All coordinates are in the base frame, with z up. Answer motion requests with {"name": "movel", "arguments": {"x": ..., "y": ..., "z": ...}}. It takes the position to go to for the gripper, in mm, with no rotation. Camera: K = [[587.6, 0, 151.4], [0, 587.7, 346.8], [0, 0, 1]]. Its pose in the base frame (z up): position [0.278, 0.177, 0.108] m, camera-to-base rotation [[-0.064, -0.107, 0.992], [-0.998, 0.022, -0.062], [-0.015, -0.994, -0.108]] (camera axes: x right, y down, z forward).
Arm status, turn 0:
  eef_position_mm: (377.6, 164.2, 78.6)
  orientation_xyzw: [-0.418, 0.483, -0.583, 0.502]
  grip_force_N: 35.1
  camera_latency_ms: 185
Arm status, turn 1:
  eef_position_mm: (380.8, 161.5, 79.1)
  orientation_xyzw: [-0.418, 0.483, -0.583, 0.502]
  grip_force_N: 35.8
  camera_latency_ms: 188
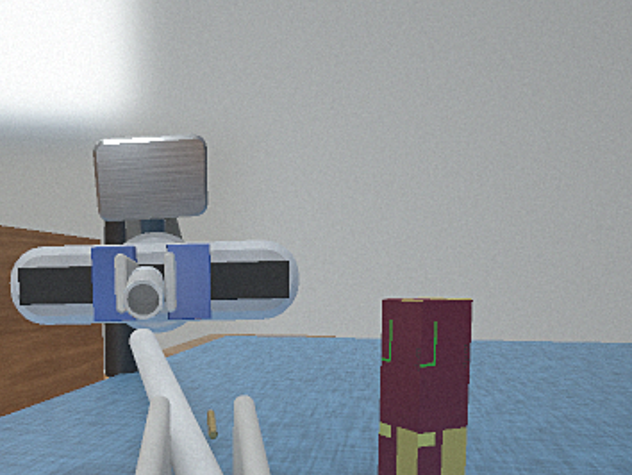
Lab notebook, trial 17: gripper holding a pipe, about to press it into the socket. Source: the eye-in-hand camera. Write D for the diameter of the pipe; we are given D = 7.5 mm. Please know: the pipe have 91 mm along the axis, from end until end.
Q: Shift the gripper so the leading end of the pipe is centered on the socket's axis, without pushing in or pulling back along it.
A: {"name": "movel", "arguments": {"x": 378.5, "y": 161.3, "z": 90.6}}
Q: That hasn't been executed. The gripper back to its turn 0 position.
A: {"name": "movel", "arguments": {"x": 377.6, "y": 164.2, "z": 78.6}}
